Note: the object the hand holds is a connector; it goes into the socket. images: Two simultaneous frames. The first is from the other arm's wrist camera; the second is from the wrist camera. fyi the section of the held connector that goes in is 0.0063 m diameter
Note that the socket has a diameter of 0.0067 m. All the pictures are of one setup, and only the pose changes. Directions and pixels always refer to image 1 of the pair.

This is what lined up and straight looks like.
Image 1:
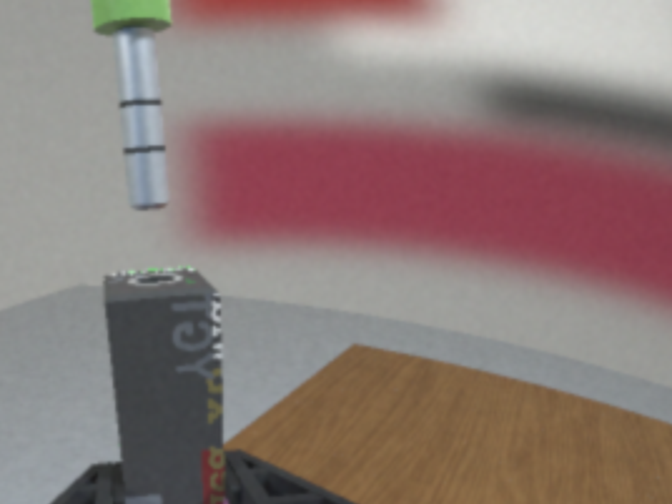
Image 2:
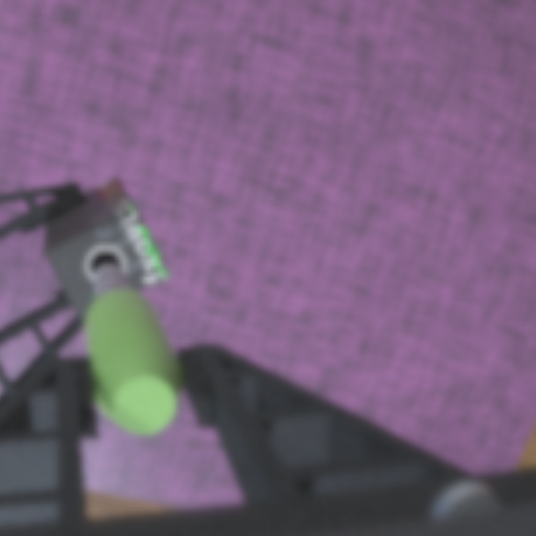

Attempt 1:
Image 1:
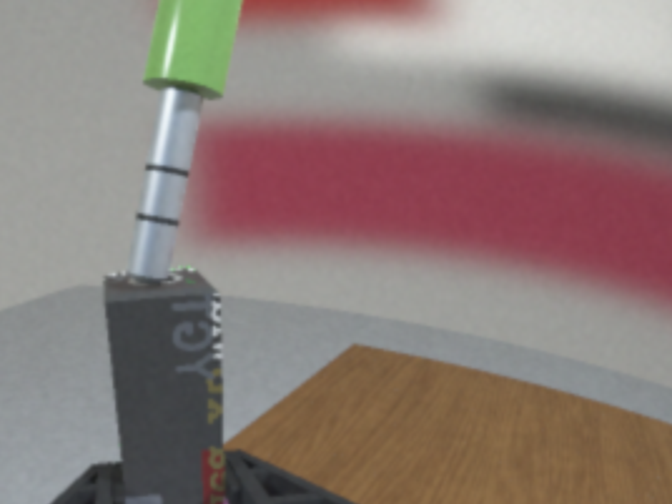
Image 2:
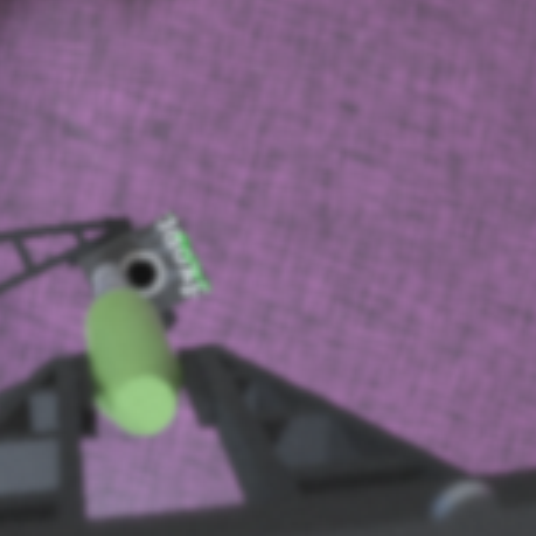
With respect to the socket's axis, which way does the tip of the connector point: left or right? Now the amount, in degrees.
Left, 15 degrees

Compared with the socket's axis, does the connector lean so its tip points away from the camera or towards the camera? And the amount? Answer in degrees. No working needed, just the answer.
Towards, 3 degrees
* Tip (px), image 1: [146, 280]
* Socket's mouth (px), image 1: [155, 279]
